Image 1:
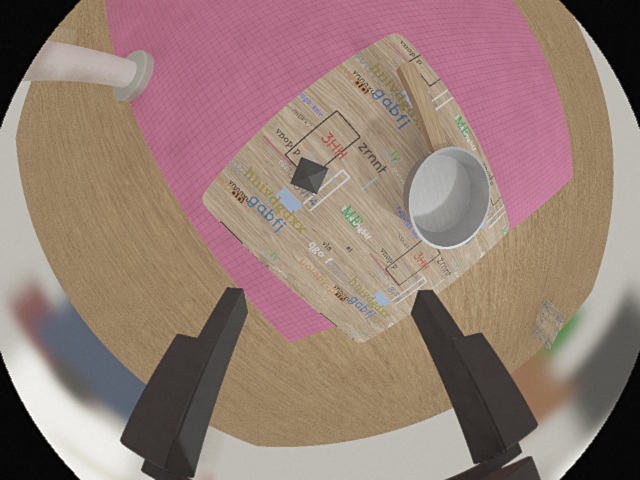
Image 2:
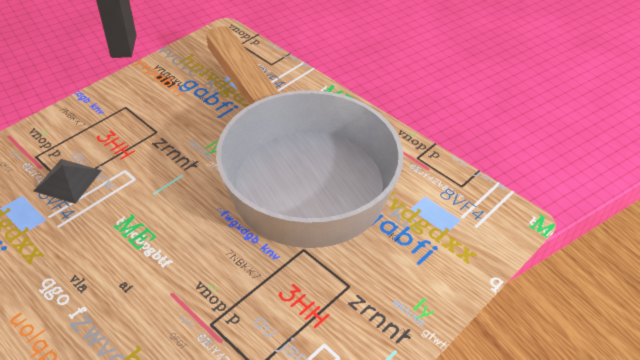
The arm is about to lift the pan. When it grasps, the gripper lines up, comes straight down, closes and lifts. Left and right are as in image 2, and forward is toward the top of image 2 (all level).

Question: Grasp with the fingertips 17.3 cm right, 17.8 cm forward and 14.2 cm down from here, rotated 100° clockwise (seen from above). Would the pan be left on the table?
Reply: Yes
